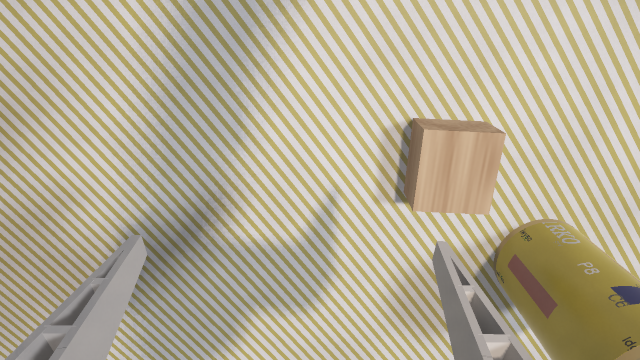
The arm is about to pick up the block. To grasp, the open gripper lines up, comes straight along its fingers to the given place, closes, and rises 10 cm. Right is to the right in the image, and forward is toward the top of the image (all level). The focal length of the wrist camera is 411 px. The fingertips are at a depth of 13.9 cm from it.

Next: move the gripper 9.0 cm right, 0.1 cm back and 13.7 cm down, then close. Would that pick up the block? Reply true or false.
true

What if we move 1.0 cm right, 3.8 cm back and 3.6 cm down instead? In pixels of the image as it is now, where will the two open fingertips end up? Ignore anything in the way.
(210, 279) and (427, 284)

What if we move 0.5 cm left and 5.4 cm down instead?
(180, 185) and (392, 189)

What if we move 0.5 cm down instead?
(149, 238) and (431, 244)

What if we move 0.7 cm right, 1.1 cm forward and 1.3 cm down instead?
(173, 199) and (447, 204)

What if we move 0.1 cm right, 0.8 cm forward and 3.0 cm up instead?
(95, 274) and (469, 282)

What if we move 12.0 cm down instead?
(224, 146) and (384, 149)
